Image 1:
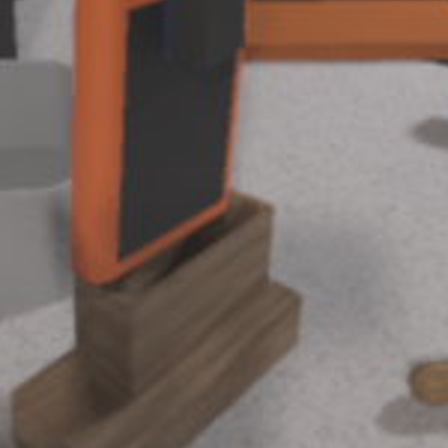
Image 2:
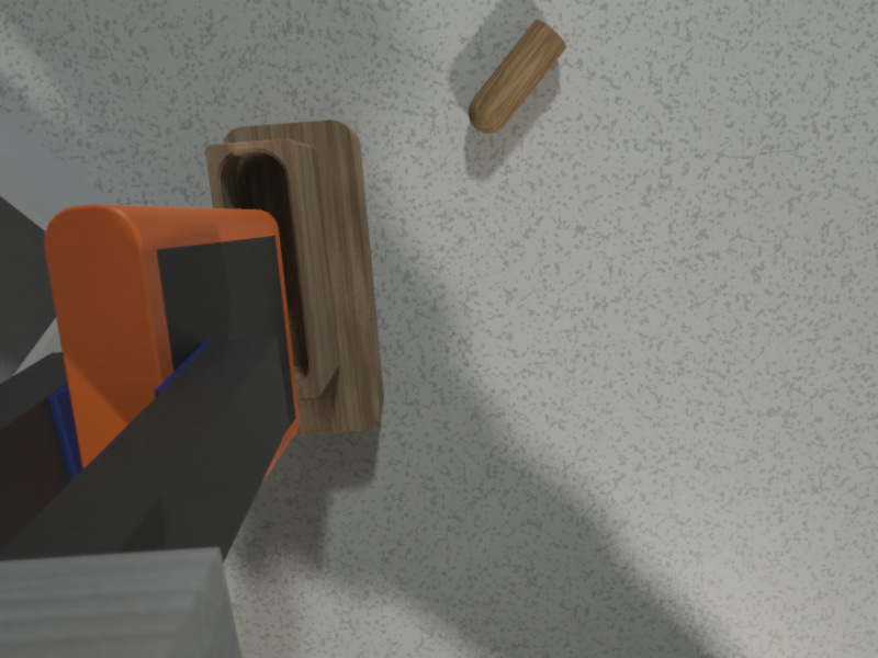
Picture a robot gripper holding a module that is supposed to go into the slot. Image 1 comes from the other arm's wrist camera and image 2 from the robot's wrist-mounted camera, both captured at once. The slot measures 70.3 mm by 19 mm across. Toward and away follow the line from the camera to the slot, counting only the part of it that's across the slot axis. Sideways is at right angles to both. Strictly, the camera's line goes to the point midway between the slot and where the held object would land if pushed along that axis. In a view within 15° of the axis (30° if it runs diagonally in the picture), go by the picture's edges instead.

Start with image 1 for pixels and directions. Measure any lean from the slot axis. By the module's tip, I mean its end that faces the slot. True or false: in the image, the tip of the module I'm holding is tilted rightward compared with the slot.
False
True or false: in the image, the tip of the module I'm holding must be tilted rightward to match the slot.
True
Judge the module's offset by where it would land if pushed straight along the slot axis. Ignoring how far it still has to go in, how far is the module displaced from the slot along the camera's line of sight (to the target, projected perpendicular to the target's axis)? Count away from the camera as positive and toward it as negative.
-10.9 mm
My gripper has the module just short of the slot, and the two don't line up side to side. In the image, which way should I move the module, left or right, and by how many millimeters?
Right, 8.2 mm
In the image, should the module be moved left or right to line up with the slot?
Right
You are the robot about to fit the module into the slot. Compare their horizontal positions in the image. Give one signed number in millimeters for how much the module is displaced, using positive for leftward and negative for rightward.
+8.2 mm
